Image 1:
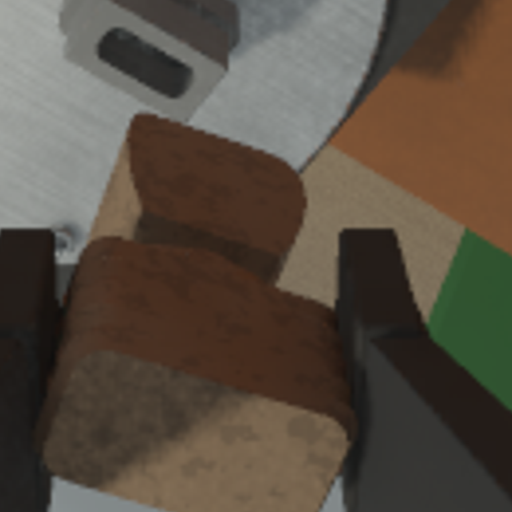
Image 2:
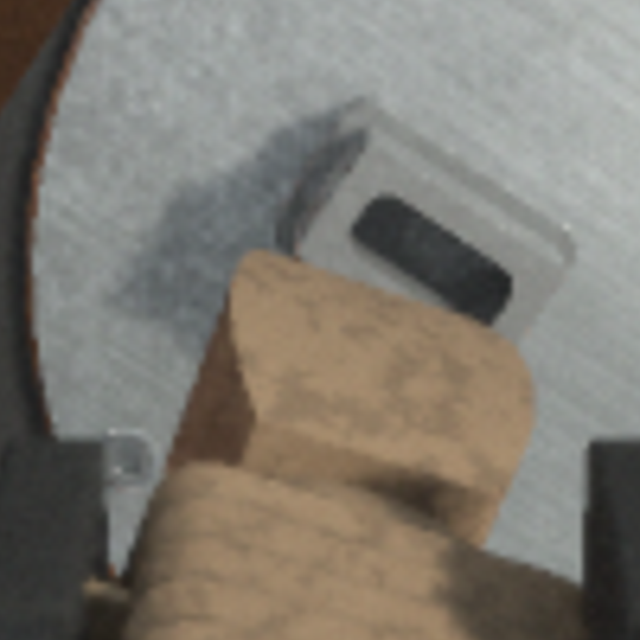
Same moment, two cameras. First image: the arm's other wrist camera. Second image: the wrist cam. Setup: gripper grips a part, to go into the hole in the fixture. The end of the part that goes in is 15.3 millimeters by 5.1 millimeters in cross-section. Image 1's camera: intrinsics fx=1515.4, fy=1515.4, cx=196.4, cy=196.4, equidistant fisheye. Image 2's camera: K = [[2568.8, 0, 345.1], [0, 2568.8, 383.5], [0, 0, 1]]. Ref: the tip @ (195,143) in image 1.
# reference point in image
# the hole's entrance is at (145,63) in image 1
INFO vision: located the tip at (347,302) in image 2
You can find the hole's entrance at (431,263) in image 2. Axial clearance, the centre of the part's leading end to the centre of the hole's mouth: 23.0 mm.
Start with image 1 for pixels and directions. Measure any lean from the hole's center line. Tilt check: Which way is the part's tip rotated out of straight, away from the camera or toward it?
The tip is rotated 11° away from the camera.
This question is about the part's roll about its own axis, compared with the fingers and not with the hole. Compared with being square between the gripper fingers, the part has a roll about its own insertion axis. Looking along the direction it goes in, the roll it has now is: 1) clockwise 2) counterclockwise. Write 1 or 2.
1
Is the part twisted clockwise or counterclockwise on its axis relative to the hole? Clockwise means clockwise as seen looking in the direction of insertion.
Counterclockwise
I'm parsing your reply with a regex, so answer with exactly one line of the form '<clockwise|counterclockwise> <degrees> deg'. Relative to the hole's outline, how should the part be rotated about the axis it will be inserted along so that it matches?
clockwise 14 deg
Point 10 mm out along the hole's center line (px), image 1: (142,94)
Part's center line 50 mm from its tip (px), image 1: (195,296)
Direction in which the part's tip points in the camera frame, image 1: [0.00, -0.41, 0.91]
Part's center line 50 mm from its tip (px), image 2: (347,563)
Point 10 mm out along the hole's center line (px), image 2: (436,282)
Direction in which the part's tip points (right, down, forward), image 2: [0.00, -0.41, 0.91]
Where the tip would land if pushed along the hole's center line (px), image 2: (342,256)
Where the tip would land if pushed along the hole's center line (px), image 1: (198,67)
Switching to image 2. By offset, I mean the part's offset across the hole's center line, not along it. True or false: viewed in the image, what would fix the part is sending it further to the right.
True
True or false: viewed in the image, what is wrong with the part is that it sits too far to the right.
False
